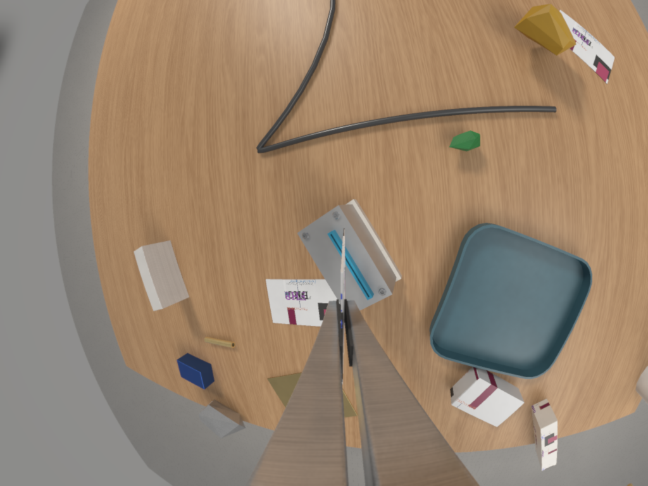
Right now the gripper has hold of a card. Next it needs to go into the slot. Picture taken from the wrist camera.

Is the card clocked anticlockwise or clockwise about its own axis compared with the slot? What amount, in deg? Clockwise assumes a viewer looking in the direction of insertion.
clockwise, 33°

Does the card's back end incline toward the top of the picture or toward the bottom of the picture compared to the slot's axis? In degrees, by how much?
down, 4°

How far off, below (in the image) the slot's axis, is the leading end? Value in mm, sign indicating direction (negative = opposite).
-2

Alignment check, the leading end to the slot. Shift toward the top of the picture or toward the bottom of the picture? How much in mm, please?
down, 2 mm

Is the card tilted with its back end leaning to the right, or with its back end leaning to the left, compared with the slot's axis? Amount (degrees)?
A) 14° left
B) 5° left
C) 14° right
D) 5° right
C

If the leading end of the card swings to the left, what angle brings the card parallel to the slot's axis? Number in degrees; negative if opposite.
-14

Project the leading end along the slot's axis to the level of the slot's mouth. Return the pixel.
(347,263)

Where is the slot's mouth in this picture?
(350,266)

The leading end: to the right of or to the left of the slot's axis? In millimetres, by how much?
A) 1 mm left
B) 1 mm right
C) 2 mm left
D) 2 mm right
C

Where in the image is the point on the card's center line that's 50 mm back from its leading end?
(343,297)
